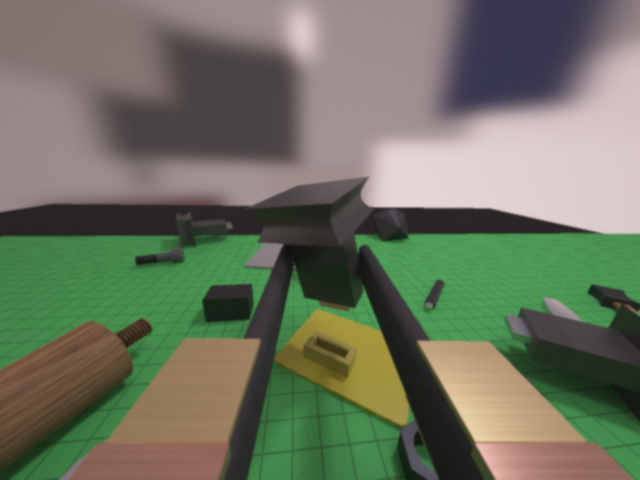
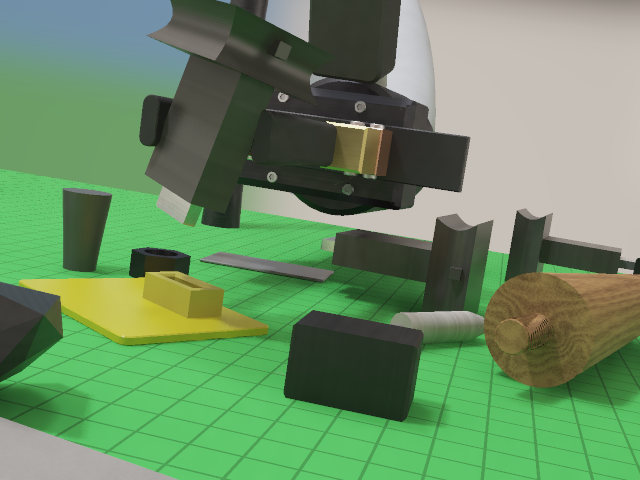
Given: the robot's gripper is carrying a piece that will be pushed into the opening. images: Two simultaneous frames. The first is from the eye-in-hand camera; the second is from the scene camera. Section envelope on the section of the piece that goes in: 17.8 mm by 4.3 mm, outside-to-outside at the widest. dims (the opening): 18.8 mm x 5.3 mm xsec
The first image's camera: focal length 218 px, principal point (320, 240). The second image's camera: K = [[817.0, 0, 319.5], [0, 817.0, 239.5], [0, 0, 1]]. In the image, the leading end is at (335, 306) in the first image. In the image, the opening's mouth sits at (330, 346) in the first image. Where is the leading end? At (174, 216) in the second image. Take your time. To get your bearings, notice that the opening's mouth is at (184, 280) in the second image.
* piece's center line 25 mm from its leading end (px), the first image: (326, 266)
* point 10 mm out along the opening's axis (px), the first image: (331, 331)
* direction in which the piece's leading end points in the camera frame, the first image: [0.20, 0.90, 0.39]
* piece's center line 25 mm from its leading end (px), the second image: (204, 140)
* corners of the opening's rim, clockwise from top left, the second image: (161, 274), (175, 274), (208, 287), (194, 287)
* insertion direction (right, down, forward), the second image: [-0.14, 0.98, 0.12]
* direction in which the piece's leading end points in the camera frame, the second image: [-0.38, 0.92, 0.12]
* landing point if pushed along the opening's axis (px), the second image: (166, 281)
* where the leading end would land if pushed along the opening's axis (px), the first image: (333, 336)
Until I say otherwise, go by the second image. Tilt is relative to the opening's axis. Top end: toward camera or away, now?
toward
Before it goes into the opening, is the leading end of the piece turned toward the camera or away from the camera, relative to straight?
away
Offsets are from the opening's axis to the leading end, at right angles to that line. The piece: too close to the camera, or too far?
Too close
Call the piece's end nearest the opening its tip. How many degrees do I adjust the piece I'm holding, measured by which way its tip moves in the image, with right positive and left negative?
14°
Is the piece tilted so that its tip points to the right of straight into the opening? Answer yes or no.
no
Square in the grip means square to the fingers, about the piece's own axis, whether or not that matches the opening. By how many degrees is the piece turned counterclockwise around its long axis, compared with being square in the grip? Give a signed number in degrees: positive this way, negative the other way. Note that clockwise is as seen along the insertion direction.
-30
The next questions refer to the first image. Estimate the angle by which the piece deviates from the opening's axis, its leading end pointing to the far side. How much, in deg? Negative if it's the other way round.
6
